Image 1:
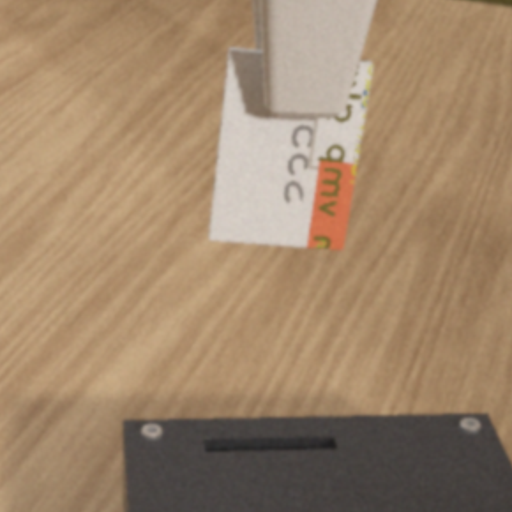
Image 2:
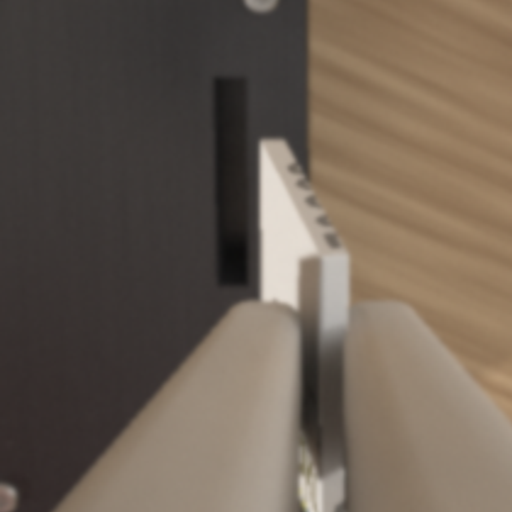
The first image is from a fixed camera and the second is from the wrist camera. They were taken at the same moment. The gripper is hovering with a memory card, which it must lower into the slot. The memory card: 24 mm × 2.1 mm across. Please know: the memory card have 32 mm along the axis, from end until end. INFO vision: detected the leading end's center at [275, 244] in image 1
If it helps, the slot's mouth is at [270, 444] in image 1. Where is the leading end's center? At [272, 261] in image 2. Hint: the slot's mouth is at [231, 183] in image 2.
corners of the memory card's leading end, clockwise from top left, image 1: [208, 237], [340, 247], [342, 250], [209, 240]
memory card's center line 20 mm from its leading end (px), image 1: [291, 129]
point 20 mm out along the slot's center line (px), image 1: [278, 357]
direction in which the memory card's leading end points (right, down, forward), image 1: [-0.11, 0.88, 0.47]
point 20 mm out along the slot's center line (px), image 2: [220, 223]
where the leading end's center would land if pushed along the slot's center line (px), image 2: [283, 173]
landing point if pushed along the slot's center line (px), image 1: [259, 425]

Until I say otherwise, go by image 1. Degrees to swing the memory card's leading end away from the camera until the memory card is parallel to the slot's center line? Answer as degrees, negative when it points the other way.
10.7

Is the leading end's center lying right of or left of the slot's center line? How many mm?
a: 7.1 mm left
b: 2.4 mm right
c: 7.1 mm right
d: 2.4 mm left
d

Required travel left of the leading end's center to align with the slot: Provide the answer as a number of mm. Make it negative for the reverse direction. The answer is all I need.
-2.4

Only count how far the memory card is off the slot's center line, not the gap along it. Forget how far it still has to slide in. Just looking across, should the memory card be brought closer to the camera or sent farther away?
closer

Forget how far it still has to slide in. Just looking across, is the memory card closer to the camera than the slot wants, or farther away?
farther away

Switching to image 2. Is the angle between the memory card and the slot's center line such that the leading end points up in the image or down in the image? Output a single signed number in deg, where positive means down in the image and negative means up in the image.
-4.5

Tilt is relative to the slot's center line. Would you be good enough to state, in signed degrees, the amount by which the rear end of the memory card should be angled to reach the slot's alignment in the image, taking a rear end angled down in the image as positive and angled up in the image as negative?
-4.5°
